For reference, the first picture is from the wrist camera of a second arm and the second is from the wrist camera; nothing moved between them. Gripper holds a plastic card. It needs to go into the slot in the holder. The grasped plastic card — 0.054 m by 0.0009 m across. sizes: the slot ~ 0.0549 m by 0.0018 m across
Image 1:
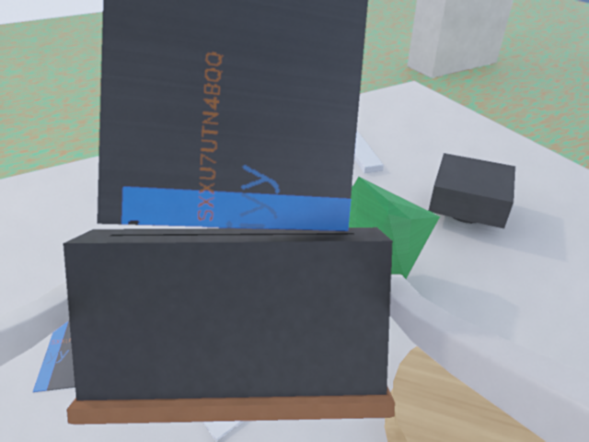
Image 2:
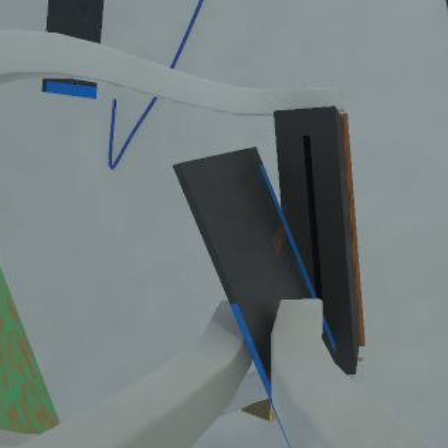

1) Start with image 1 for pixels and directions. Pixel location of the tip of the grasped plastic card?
[233, 227]
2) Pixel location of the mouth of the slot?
[233, 234]
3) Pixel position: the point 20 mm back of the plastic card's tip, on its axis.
[239, 133]
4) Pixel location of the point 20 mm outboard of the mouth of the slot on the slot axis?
[231, 144]
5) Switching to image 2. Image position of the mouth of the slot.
[314, 243]
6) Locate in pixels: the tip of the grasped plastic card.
[294, 247]
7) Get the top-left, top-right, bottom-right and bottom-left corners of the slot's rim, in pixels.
[303, 138], [310, 137], [326, 347], [319, 347]
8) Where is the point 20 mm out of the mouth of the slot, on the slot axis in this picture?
[306, 251]
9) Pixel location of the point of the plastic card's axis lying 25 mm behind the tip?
[287, 266]
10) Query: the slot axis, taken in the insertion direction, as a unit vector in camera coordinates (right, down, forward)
[0.01, -0.03, 1.00]
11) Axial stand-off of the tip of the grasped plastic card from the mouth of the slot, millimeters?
2.4 mm
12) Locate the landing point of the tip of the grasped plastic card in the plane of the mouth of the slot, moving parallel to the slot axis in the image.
[295, 246]
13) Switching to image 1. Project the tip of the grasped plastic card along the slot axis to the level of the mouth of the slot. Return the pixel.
[233, 239]
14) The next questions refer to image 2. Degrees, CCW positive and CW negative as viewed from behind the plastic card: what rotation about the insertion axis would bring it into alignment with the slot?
-17°
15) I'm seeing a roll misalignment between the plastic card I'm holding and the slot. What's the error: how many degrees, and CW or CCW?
17° CCW
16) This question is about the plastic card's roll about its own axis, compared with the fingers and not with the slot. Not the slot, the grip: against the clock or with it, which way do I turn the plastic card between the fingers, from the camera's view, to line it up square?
with
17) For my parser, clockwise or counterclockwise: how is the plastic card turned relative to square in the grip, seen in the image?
counterclockwise
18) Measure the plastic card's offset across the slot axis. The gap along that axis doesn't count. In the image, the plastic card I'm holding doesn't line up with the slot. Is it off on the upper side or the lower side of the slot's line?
lower
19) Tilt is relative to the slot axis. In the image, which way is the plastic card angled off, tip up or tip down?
Tip up
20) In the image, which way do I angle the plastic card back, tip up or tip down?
Tip down
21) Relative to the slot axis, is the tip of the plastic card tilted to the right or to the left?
left
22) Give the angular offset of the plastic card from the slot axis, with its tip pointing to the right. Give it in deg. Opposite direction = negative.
-3
